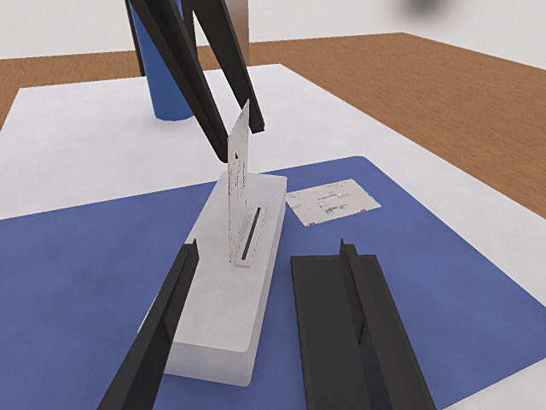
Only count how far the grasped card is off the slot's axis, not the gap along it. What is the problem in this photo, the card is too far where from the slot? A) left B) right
A
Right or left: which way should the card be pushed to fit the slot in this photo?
It should be pushed to the right.
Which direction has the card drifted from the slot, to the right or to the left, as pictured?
It has drifted to the left.
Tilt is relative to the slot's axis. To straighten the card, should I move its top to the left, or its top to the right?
Top to the left
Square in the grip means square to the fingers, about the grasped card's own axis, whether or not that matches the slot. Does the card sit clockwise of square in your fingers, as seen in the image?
No
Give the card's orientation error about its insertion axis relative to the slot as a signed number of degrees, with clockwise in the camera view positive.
-2°
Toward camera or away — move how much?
2.9 mm away from the camera.
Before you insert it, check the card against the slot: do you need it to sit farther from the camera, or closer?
Farther
